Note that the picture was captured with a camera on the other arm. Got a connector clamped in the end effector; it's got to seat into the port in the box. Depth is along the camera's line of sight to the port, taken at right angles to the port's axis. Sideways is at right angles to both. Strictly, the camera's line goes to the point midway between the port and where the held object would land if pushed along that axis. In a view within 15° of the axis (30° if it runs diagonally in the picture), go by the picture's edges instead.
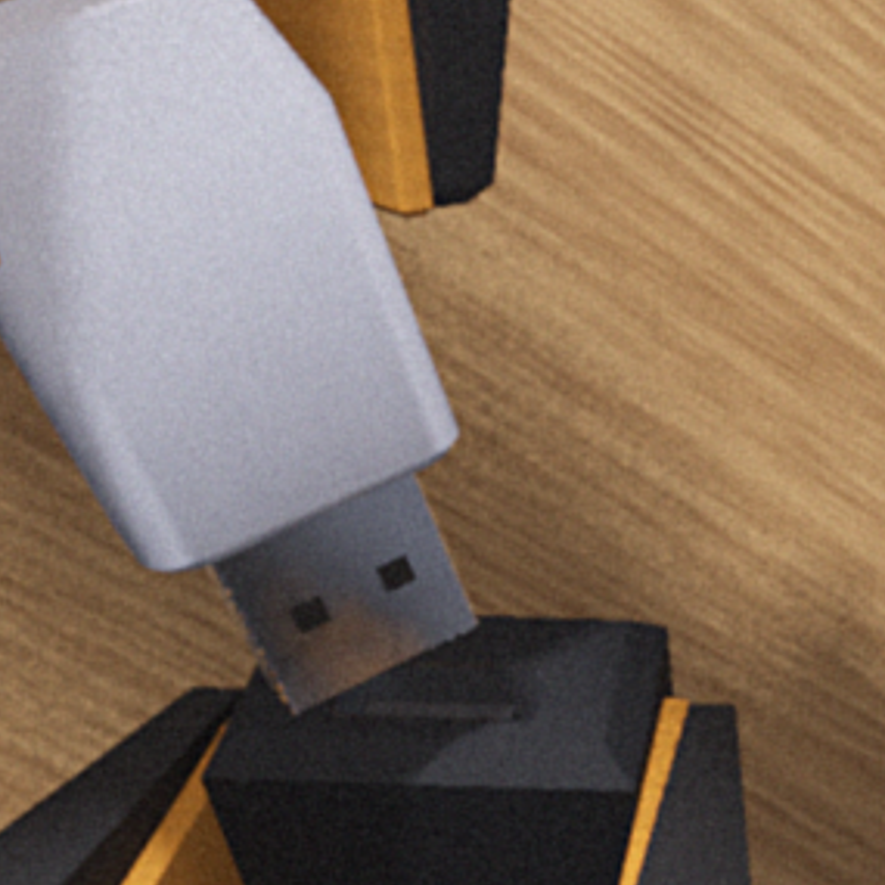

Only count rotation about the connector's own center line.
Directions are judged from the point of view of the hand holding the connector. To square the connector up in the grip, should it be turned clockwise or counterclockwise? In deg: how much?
Counterclockwise, 11 deg
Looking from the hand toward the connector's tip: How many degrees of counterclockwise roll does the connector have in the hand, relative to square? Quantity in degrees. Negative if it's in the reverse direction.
-11
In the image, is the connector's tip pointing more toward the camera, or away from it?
Away
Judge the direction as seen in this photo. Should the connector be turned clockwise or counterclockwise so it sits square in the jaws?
Counterclockwise
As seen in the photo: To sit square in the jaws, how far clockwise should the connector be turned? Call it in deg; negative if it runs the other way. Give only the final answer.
-11
